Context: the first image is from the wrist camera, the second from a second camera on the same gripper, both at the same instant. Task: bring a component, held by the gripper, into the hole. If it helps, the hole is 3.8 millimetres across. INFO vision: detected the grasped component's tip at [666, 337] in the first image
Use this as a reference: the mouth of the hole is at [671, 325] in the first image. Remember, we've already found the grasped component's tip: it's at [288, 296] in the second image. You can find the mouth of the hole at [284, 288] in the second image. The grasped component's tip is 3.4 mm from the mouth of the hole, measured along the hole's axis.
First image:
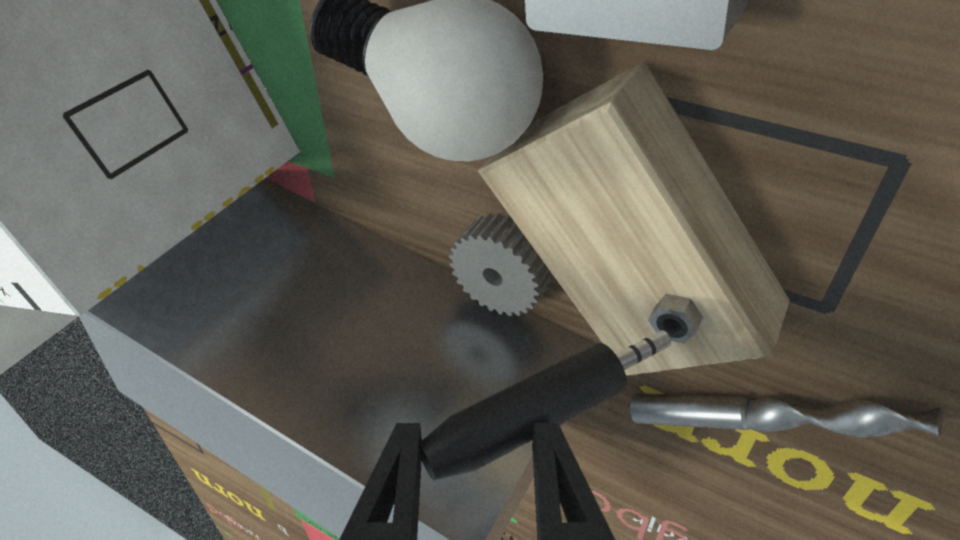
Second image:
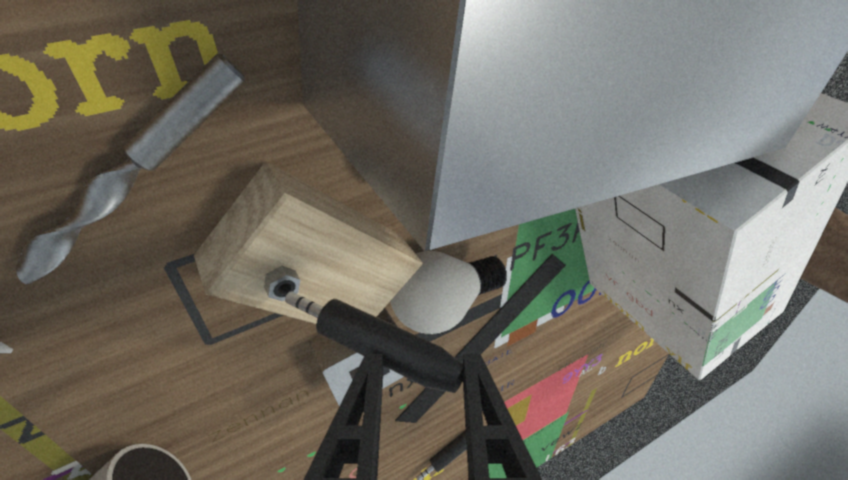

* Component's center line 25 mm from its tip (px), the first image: [560, 392]
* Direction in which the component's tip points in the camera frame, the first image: [0.87, -0.36, 0.35]
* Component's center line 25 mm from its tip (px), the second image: [363, 332]
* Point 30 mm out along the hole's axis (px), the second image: [323, 370]
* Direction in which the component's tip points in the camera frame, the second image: [-0.87, -0.32, 0.38]
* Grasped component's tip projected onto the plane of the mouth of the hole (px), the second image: [284, 288]
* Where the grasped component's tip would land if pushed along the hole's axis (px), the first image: [672, 326]
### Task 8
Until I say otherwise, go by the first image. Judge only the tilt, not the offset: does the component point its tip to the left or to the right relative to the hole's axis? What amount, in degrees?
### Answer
30 degrees right
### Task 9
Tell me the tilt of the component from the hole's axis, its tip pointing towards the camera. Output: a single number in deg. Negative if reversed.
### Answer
4
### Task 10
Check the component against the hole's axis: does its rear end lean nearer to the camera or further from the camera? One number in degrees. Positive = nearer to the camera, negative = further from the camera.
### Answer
-4
